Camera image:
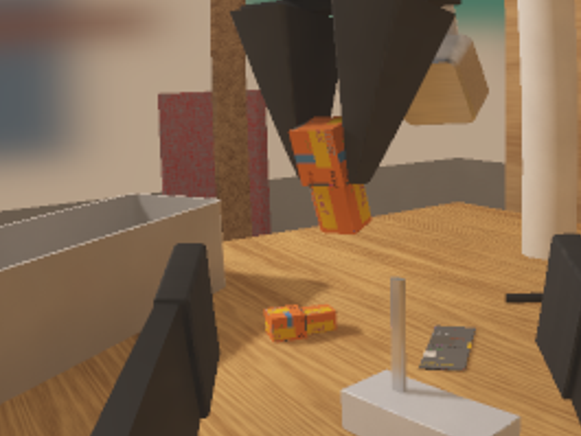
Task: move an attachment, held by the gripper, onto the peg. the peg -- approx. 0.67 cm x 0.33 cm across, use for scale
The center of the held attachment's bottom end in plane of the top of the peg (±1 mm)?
no

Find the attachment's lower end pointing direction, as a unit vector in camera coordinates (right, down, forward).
[0.19, 0.93, 0.32]

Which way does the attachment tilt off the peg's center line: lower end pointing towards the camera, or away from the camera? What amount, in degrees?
away, 11°

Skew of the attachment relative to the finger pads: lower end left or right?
right

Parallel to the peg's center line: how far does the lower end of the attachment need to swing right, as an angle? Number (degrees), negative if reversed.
-11

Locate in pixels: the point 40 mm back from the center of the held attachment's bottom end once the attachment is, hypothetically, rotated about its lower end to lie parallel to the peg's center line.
[344, 117]

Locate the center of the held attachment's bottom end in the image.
[346, 226]

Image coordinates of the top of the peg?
[397, 278]

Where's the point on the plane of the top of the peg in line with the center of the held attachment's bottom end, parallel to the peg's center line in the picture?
[348, 292]

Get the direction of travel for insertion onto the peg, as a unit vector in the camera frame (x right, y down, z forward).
[0.01, 0.99, 0.13]

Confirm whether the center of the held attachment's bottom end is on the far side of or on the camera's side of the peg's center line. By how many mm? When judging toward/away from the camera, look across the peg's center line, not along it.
Unclear from this view: somewhere between 21 mm to the camera's side and 8 mm to the camera's side. I'd look again from closer, or from another side.

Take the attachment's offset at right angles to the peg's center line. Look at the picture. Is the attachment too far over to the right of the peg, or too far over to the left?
left

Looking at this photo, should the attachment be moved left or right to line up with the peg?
It should be moved right.

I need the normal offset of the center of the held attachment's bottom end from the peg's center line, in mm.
25 mm
